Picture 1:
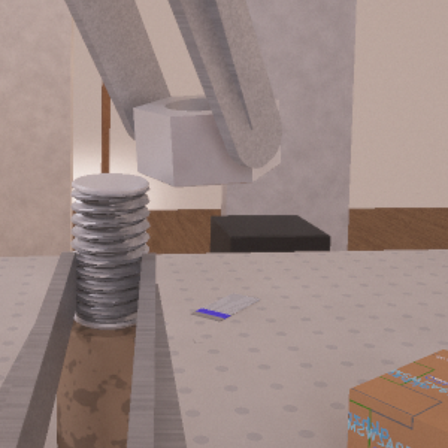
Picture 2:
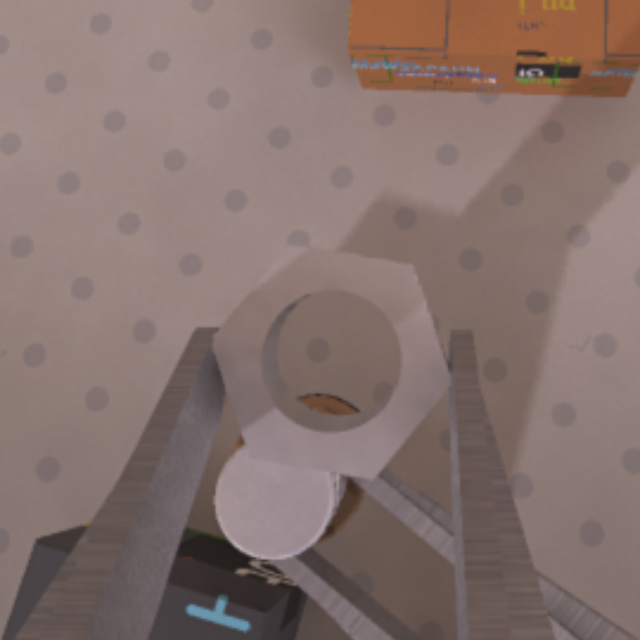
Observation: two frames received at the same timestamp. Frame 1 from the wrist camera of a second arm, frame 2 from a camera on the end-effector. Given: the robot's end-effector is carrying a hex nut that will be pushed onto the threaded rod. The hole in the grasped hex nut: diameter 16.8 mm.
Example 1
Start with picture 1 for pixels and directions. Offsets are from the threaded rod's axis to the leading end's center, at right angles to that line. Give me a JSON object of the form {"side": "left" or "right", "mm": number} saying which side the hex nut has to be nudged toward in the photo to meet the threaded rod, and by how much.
{"side": "left", "mm": 20}
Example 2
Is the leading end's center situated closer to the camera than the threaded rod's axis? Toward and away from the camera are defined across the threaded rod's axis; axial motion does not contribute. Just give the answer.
No
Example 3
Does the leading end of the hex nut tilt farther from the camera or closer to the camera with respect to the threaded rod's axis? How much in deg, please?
3° farther
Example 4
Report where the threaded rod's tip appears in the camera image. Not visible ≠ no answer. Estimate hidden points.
(110, 180)
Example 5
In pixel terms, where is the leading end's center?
(209, 168)
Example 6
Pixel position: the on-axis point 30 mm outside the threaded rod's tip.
(111, 27)
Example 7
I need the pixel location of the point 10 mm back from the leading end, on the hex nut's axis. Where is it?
(206, 121)
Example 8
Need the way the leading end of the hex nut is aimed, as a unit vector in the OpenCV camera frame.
[0.06, 0.98, 0.20]
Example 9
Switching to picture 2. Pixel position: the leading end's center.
(340, 350)
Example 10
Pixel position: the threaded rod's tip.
(273, 498)
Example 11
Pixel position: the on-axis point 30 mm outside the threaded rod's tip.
(234, 536)
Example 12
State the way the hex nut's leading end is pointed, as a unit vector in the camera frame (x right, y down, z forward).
[-0.02, 0.10, 0.99]
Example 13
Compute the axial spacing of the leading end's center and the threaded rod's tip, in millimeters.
2
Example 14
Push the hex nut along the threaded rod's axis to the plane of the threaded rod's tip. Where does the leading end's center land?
(341, 350)
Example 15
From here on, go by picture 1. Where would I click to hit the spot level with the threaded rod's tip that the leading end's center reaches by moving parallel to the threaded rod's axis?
(209, 176)
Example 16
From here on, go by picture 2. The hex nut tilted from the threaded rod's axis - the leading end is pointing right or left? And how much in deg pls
1° right
